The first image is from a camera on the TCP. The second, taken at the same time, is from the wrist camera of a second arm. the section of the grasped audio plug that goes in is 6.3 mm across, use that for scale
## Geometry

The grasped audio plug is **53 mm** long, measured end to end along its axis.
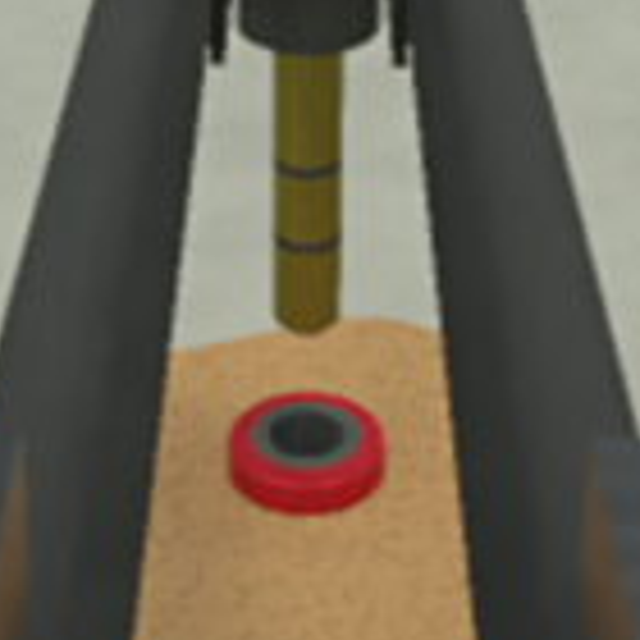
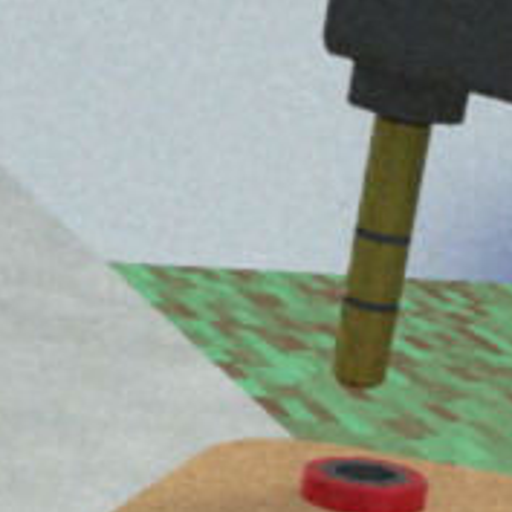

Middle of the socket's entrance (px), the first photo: (306, 434)
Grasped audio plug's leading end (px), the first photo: (306, 321)
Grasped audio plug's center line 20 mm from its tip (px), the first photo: (308, 125)
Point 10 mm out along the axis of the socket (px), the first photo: (307, 334)
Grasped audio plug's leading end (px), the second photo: (356, 383)
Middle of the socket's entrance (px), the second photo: (365, 472)
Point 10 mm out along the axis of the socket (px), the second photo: (375, 386)
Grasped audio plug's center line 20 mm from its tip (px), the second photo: (388, 205)
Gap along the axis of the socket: 9.8 mm
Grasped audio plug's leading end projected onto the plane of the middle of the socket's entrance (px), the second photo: (346, 467)
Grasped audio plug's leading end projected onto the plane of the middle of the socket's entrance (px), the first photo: (306, 417)
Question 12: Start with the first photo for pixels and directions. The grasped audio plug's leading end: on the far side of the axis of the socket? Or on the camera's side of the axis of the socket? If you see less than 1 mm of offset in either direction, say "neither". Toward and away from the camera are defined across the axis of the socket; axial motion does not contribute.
Far side
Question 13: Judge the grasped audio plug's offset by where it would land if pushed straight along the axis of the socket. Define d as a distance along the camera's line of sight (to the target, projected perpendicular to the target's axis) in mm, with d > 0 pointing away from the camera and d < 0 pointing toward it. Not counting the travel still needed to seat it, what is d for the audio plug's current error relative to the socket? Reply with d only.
2.7
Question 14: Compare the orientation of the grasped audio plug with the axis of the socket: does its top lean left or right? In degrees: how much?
0°
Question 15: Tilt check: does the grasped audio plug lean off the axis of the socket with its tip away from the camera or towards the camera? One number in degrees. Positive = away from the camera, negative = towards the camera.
+4
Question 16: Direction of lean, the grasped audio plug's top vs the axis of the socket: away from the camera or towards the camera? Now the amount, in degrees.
4° towards
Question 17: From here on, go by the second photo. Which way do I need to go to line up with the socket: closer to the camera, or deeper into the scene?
Closer to the camera.
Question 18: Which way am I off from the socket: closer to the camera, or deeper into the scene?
Deeper into the scene.
